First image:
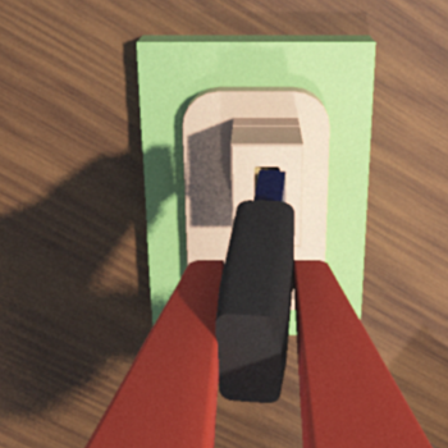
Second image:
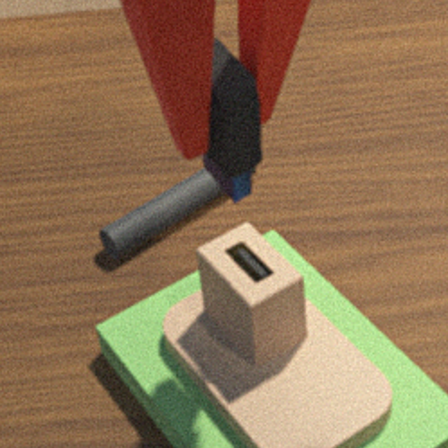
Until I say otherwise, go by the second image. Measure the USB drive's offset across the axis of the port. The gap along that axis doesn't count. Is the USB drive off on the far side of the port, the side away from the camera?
Yes
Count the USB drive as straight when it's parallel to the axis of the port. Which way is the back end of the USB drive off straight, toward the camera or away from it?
Toward the camera, by 13°.
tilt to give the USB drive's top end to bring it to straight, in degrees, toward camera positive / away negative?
-13°
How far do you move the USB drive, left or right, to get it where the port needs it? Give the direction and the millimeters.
2.8 mm right
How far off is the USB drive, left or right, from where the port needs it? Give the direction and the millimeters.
2.8 mm left
